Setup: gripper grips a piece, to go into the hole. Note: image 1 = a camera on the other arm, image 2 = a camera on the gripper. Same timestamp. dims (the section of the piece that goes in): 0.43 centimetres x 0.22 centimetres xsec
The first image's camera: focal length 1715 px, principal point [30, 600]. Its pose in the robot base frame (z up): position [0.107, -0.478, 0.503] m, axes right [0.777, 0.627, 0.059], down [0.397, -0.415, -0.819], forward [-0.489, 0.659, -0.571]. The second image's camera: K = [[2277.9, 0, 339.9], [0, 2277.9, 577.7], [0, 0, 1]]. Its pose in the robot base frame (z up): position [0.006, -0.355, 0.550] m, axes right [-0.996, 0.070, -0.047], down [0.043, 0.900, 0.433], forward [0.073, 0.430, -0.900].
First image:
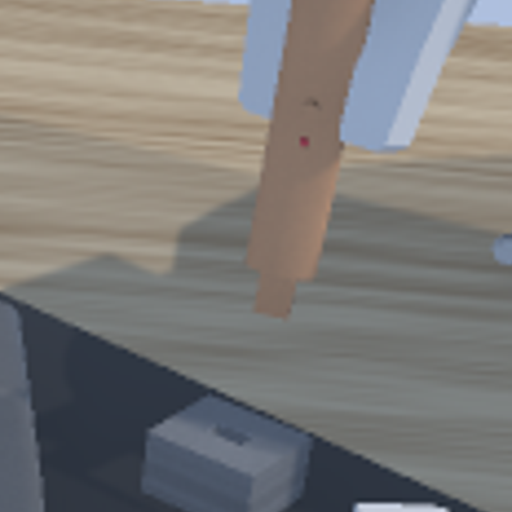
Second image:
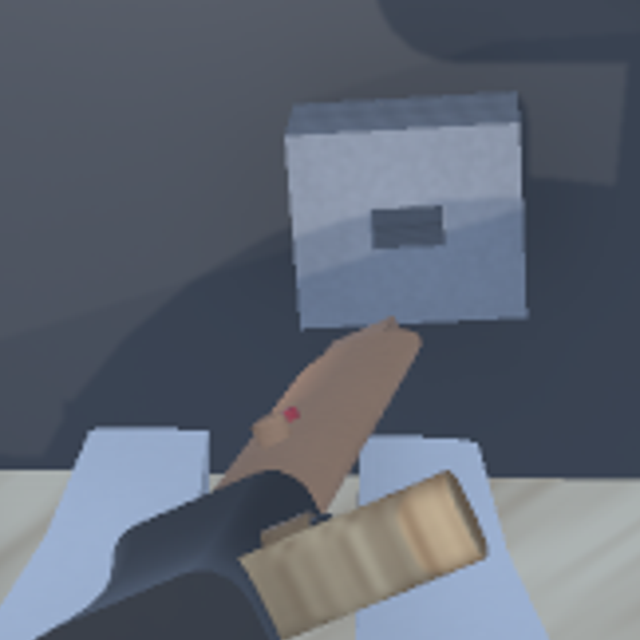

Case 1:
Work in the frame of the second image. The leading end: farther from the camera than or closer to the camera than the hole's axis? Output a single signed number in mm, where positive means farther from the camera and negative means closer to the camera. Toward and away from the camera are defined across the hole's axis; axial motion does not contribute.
2.5
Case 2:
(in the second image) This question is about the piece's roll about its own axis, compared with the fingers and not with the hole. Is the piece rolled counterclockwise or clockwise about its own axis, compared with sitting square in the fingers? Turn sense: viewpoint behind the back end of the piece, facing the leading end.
counterclockwise
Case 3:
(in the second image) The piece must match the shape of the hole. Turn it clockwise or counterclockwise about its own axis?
clockwise
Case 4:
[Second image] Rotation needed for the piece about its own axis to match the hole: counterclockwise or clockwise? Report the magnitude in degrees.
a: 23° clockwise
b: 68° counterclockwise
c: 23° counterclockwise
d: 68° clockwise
a
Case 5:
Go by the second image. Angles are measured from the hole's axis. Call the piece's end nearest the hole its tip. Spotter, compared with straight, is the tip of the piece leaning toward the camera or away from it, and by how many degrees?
Away from the camera, 6°
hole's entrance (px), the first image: [230, 434]
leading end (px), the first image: [272, 311]
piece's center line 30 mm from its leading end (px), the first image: [316, 84]
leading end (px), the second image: [371, 343]
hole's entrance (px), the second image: [407, 228]
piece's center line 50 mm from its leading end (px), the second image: [195, 608]
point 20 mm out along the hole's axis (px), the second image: [401, 324]
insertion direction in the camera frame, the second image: [0.05, -0.43, 0.90]
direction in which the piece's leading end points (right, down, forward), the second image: [0.16, -0.32, 0.93]
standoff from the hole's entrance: 17.0 mm
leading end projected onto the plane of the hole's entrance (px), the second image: [379, 260]
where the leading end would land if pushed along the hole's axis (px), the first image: [253, 433]
